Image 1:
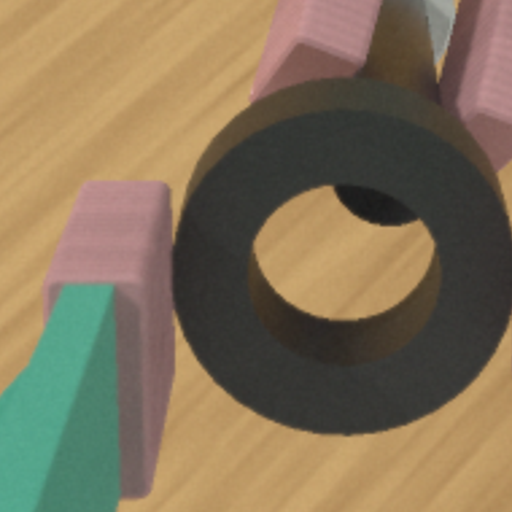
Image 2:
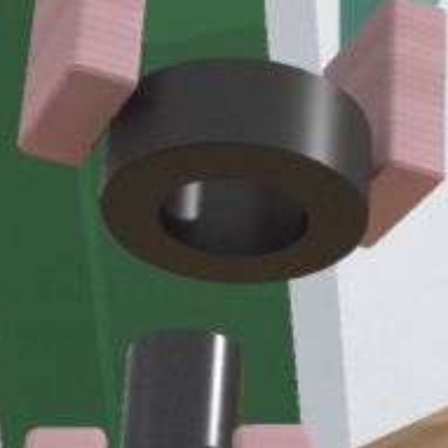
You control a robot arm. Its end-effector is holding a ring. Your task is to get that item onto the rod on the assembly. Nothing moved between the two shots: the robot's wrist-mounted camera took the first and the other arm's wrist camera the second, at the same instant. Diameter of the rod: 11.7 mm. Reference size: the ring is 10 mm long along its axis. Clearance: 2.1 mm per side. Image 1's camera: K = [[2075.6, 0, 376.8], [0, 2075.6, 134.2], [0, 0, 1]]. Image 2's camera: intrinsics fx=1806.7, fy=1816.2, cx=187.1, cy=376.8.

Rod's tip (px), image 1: (390, 168)
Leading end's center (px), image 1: (344, 234)
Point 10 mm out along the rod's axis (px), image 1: (392, 201)
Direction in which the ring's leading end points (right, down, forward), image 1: [-0.01, -0.28, 0.96]
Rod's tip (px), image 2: (186, 355)
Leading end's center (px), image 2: (233, 219)
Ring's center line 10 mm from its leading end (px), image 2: (238, 139)
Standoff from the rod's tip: 17 mm
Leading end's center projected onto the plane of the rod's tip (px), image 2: (224, 367)
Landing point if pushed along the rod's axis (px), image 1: (344, 174)
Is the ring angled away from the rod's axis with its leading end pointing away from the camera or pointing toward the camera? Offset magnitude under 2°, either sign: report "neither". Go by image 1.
neither
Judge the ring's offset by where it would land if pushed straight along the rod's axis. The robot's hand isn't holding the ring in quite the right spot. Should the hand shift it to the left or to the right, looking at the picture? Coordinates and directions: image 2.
It should shift it to the left.
